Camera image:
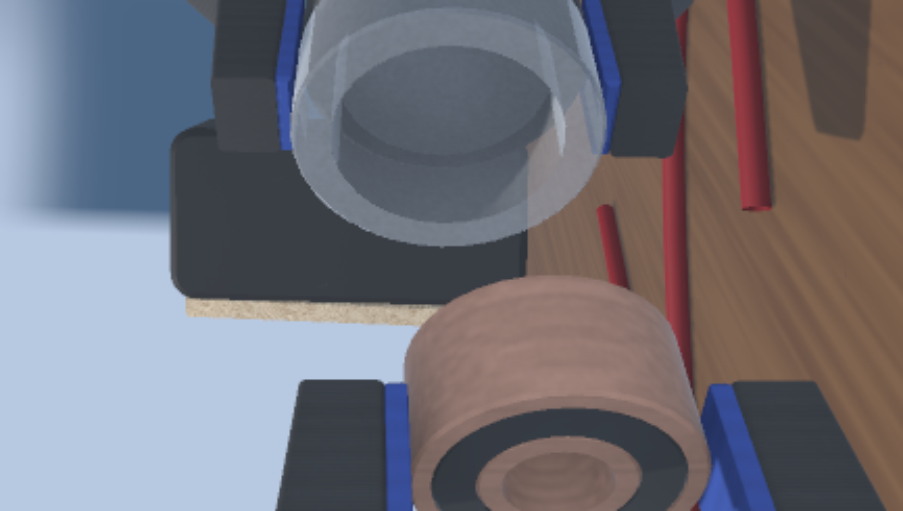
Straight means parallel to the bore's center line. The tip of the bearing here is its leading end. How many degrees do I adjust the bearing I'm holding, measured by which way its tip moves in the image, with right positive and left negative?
2°
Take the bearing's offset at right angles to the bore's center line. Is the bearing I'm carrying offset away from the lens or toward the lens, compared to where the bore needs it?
It's offset away from the lens.
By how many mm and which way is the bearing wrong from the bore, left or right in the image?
7 mm right
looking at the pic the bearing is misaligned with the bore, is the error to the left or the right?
to the right
